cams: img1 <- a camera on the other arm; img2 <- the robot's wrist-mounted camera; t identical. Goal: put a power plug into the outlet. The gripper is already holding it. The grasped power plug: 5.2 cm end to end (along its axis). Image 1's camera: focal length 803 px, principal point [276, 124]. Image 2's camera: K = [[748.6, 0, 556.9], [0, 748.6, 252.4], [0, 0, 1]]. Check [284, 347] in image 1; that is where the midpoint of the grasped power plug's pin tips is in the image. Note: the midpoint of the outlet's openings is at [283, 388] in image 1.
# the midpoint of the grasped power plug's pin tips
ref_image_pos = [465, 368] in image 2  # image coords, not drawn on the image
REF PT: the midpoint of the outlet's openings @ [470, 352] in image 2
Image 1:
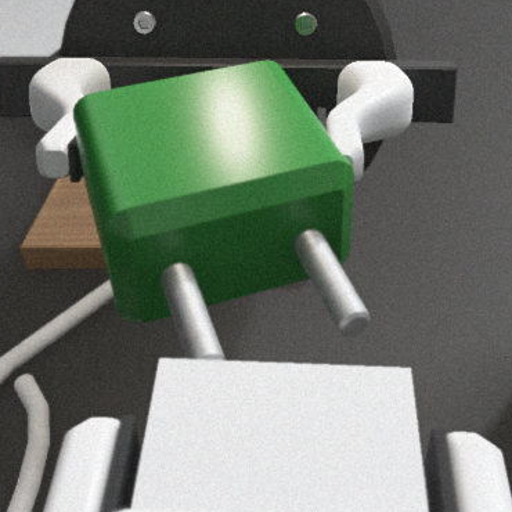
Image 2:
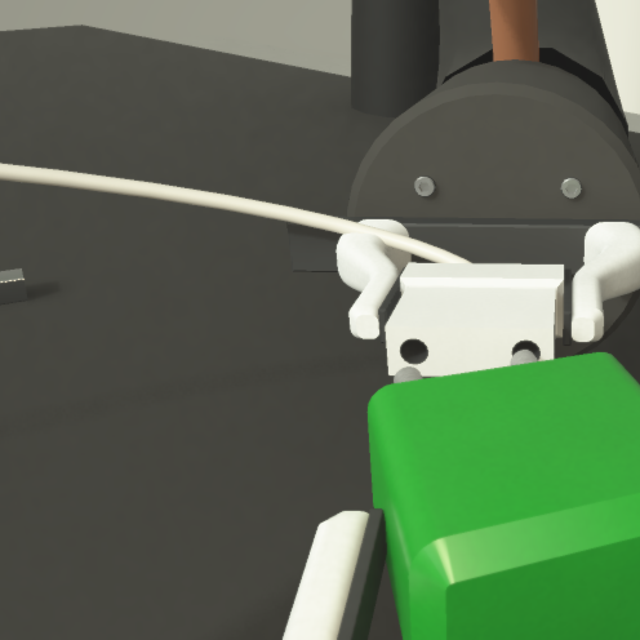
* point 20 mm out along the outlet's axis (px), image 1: [288, 263]
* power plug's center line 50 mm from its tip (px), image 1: [183, 127]
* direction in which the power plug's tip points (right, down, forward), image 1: [0.34, 0.53, -0.78]
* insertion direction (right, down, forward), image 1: [-0.04, 0.58, -0.81]
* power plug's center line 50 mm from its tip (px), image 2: [584, 596]
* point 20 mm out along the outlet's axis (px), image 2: [452, 415]
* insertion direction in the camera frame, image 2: [0.02, -0.33, 0.94]
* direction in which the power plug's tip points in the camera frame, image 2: [-0.35, -0.34, 0.87]
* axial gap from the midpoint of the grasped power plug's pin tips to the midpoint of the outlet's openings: 6 mm
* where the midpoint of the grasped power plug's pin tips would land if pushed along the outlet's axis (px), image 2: [470, 352]
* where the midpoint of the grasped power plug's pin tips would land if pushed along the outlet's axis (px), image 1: [283, 388]

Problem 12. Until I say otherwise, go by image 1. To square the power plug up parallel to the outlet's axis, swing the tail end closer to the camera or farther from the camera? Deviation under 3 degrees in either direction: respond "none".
none

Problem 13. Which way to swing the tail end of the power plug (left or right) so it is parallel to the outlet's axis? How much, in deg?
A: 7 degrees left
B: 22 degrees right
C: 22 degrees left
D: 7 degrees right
B

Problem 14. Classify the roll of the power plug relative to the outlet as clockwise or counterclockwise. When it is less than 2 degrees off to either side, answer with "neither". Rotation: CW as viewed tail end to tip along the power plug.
neither
